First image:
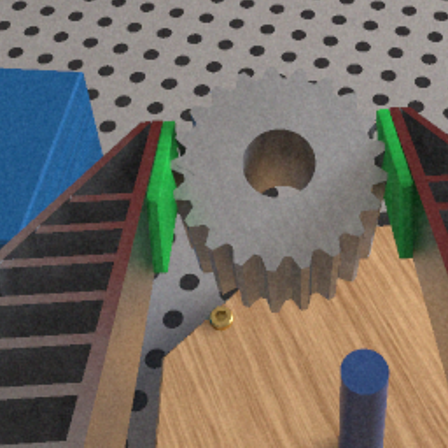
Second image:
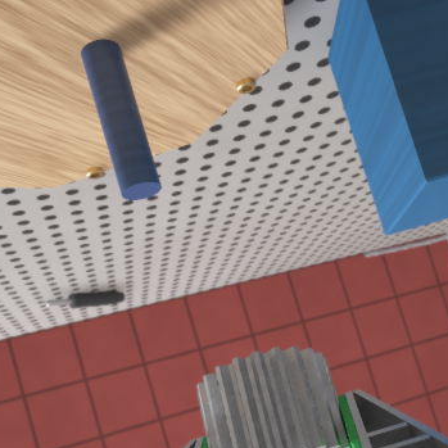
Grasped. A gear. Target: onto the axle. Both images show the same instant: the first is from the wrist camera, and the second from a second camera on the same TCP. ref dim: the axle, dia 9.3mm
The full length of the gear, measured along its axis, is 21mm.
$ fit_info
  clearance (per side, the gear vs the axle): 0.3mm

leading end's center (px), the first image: (281, 216)
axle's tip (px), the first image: (364, 371)
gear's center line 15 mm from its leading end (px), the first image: (279, 180)
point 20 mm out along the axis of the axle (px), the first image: (367, 312)
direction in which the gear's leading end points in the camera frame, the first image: [0.01, 0.51, 0.86]
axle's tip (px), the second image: (141, 191)
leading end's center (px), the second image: (262, 377)
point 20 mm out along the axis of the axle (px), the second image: (166, 274)
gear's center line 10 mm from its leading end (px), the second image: (273, 419)
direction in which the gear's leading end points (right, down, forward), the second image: [-0.25, -0.89, 0.38]
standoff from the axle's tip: 48.7 mm
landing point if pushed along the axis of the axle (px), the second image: (200, 171)
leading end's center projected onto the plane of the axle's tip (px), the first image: (290, 376)

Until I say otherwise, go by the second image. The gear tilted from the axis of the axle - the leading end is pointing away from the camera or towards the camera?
away

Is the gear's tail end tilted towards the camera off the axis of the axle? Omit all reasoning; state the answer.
yes

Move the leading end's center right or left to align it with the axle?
left

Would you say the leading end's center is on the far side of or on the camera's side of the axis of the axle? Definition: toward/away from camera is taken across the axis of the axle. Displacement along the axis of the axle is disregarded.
camera's side

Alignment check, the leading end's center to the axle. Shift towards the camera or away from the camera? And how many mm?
2.5 mm away
